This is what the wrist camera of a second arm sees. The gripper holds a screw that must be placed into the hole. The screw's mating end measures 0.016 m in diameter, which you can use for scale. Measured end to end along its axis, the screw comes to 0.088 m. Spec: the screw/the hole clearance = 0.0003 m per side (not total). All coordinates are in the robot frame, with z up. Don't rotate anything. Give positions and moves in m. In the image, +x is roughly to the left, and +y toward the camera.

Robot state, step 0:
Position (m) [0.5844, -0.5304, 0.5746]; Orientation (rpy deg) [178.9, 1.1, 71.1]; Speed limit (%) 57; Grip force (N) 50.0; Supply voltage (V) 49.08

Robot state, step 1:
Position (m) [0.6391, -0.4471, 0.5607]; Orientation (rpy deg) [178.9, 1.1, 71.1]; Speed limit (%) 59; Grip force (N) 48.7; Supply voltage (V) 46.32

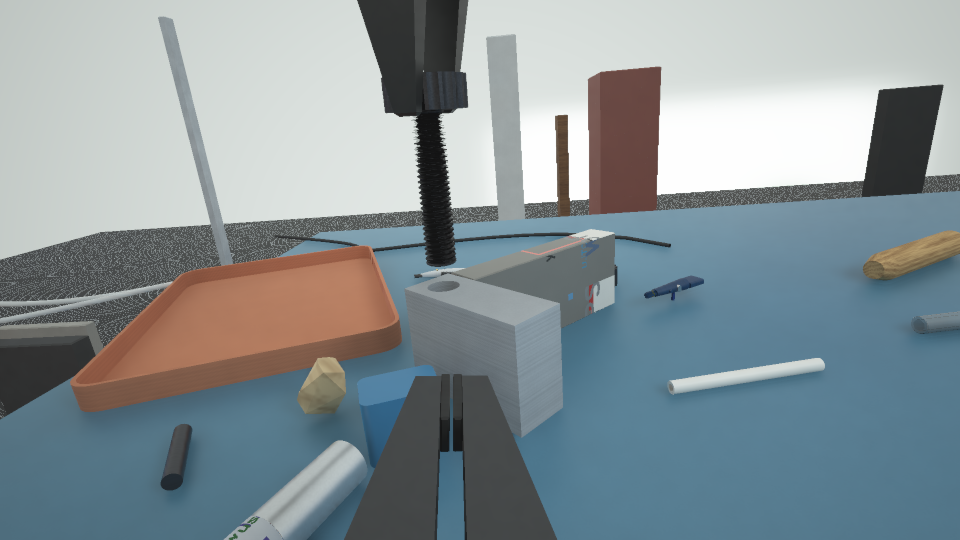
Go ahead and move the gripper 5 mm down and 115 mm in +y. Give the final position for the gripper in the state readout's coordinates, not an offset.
[0.6391, -0.3321, 0.5557]

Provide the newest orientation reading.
[178.9, 1.1, 71.1]

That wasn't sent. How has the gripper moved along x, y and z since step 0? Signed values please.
[0.0547, 0.0833, -0.0139]
